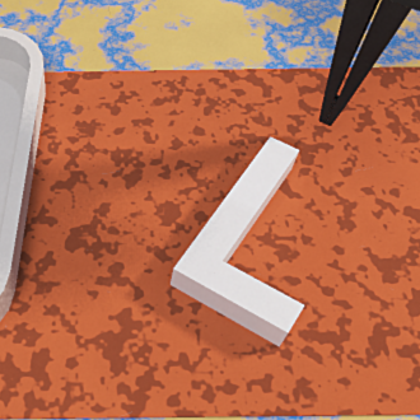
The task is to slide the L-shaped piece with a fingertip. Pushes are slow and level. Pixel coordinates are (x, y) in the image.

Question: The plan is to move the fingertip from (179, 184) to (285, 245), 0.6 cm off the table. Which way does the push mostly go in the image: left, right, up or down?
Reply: right

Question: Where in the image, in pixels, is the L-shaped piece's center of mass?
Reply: (240, 239)

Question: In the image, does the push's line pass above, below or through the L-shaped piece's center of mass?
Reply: Above it

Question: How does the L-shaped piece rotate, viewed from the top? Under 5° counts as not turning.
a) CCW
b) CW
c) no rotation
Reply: b
